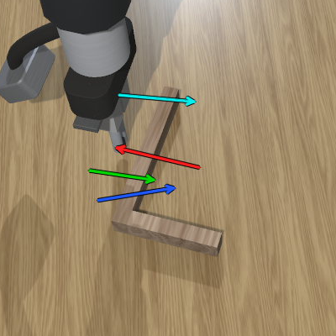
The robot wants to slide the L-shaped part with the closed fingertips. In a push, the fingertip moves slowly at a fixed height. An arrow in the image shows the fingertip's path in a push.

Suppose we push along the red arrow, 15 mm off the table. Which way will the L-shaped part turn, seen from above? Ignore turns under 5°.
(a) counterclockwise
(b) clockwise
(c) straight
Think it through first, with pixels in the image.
The push goes from (198, 167) to (117, 148).
In the image, it goes mostly left.
The center of mass is at (156, 183).
The push's line passes above the center of mass.
Pushing left, above the center of mass, turns it counterclockwise.
Answer: a
